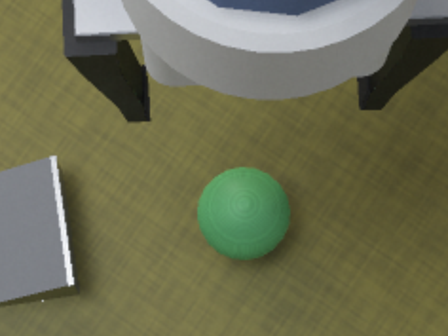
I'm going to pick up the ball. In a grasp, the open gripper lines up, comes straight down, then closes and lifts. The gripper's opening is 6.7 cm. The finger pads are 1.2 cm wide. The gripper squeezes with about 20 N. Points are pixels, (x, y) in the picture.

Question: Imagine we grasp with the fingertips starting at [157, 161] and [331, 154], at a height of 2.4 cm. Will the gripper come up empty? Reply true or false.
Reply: true
